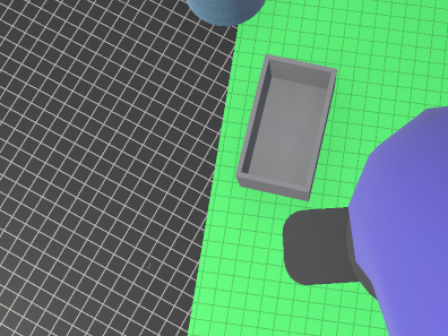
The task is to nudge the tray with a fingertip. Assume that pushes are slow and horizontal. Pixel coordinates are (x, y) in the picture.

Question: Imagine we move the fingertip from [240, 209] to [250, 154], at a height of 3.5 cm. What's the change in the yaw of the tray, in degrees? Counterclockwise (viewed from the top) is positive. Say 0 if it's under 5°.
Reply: -10
